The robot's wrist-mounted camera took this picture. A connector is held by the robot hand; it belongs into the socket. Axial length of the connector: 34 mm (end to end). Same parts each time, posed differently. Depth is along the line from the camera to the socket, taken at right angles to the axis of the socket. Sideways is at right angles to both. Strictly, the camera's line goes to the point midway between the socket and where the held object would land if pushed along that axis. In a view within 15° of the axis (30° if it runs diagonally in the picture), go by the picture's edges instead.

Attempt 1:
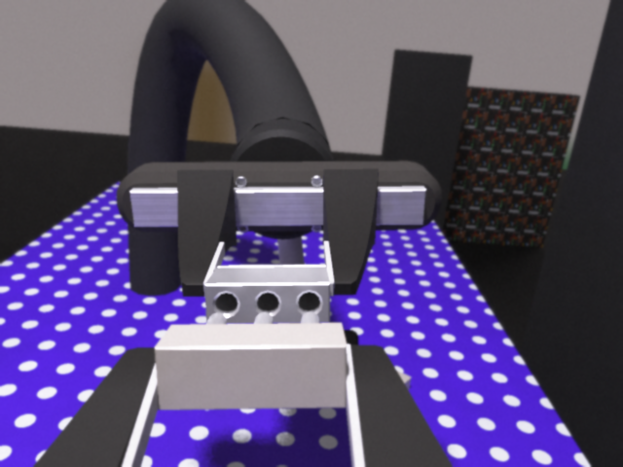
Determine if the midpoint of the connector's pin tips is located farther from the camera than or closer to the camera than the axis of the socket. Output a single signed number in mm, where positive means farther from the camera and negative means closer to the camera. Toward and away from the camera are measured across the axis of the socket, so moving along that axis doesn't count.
0.0
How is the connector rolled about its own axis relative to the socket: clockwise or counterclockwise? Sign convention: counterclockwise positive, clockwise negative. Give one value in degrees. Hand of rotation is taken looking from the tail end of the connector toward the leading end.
0.0

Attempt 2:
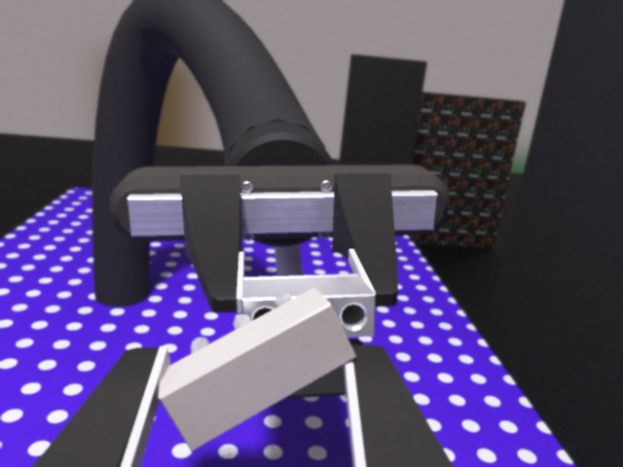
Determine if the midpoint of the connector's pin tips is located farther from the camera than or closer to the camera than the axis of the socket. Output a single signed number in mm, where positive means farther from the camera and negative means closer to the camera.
-2.8
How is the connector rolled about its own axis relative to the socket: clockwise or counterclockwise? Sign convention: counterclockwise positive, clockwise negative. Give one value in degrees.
25.2

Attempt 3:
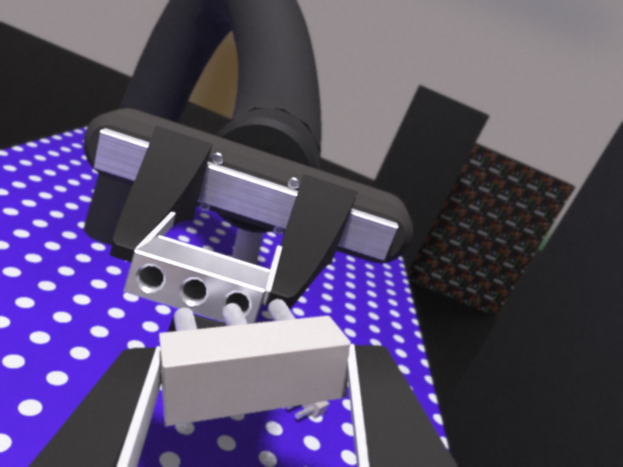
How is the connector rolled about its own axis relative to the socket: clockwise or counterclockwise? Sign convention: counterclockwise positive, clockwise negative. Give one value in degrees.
16.8

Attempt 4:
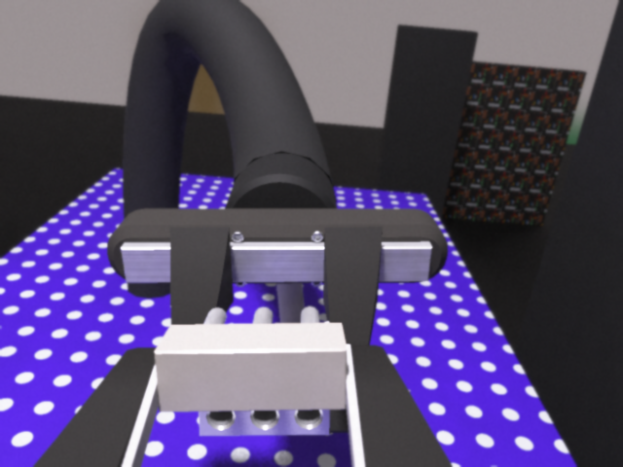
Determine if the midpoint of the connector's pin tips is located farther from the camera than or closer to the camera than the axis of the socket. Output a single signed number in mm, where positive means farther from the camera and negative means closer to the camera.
-29.0
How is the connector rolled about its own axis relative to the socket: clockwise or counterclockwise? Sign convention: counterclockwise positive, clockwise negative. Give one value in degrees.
0.3

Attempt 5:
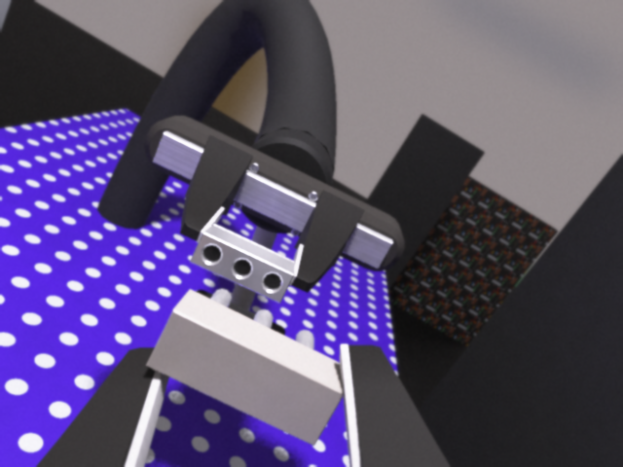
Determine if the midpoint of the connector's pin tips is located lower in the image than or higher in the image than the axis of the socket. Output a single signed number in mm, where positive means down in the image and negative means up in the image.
2.0
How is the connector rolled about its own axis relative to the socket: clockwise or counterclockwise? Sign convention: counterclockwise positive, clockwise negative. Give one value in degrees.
-1.6

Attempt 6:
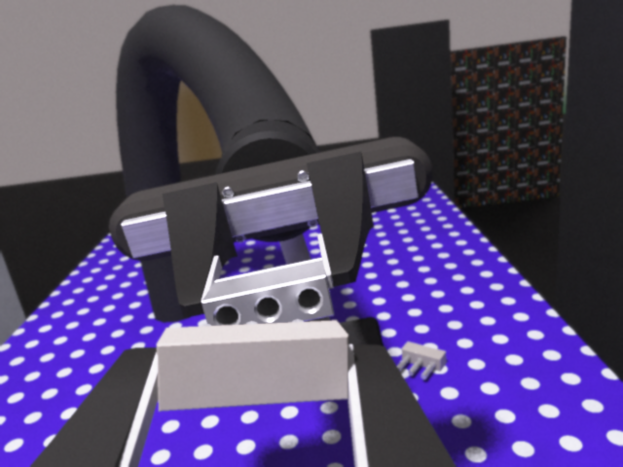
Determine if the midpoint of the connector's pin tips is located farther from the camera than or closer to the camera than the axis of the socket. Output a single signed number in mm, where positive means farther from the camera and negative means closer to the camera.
2.5
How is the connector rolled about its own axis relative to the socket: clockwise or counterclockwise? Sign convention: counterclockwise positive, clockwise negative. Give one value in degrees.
-11.7

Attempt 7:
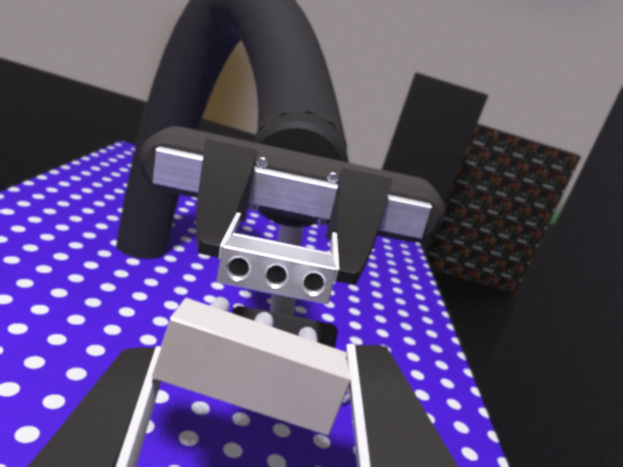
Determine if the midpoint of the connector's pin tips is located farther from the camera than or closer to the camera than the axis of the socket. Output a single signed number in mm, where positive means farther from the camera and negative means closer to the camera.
5.5
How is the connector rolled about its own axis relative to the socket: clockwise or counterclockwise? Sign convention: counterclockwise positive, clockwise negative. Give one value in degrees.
-8.1

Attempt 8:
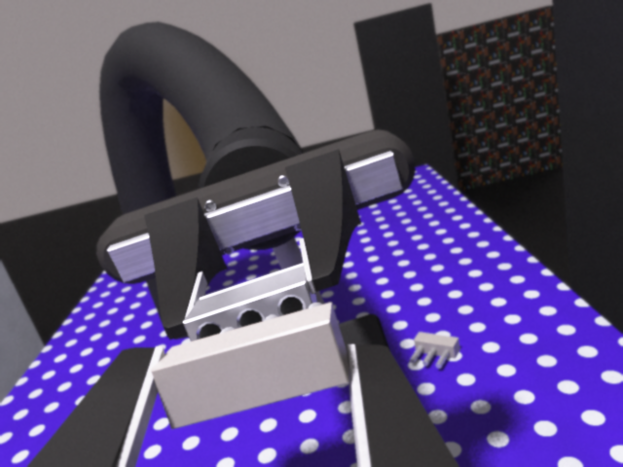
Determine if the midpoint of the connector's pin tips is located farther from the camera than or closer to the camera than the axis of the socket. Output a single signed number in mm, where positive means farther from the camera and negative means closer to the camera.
-4.2
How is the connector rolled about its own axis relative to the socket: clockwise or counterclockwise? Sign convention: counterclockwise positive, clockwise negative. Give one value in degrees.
-1.4
